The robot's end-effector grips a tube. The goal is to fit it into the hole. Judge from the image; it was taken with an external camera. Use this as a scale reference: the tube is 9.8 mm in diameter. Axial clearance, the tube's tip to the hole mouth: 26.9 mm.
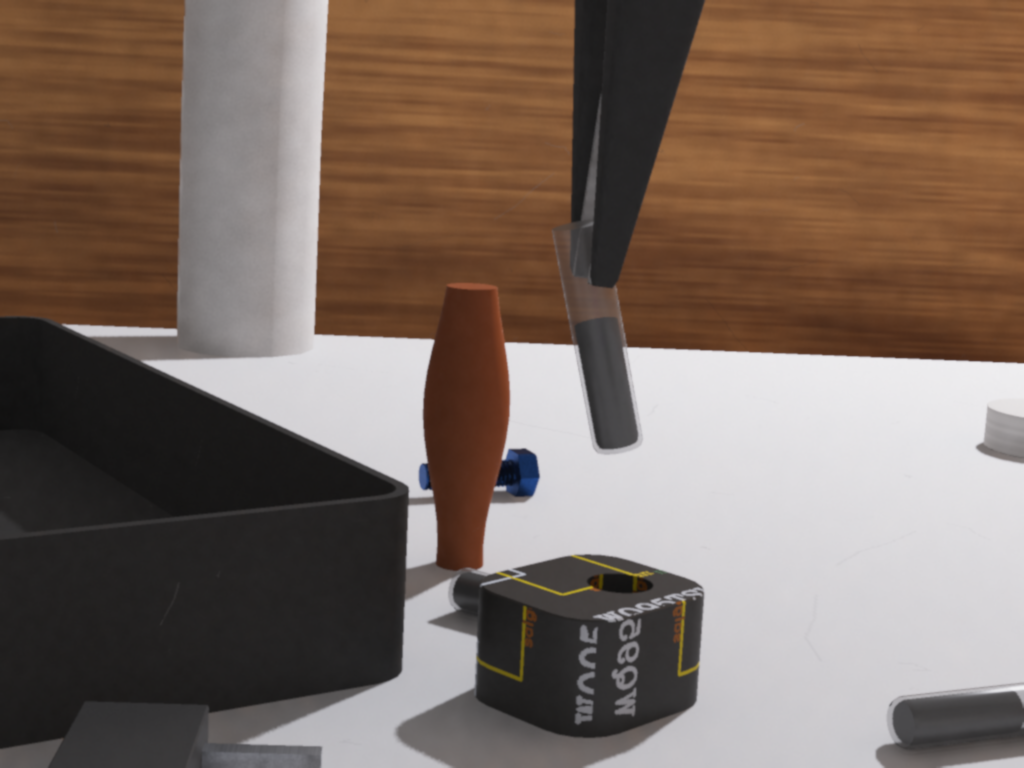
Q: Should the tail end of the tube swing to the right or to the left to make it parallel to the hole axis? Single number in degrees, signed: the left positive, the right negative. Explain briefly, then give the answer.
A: Tip at (618, 447)
30 mm back along its center line: (590, 294)
If it were straight, that would be at (628, 291)
The difference has a component of 37.5 px to the left
At about 5.36 px/mm, that's 37.5 / 5.36 = 7.0 mm
Its tail end leans asin(7.0 / 30) = 13° that way, so its tip points to the right
So: -13

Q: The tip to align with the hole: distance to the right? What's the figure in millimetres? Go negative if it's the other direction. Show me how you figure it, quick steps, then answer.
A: Tip at (618, 447), hole at (620, 583)
Gap along the axis ≈ 26.9 mm
Pushed straight in, it lands at (610, 583)
Its miss has a component of 9.6 px to the left
Scale that way ≈ 5.19 px/mm
Offset = 9.6 / 5.19 = 1.8 mm
So: +1.8

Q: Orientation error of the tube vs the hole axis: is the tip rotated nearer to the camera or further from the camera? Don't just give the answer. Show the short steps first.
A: If it were straight, the tube would be seen about 78° from end-on
It's seen about 75° from end-on
Its tail end leans 78 - 75 = 3° nearer to the camera, so its tip points further from the camera
So: further

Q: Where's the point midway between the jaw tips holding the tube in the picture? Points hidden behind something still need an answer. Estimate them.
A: (592, 281)

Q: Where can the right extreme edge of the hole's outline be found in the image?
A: (653, 585)

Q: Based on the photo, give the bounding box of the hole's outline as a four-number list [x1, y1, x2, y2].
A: [586, 573, 653, 593]

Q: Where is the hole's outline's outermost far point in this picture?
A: (620, 573)

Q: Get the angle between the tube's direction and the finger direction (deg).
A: 20

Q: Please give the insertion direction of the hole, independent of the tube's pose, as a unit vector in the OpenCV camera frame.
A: [-0.05, 0.98, 0.18]

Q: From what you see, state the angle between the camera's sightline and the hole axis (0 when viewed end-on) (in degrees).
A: 73

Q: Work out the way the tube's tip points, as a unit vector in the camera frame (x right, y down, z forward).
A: [0.19, 0.96, 0.22]

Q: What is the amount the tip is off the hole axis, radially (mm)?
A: 1.9
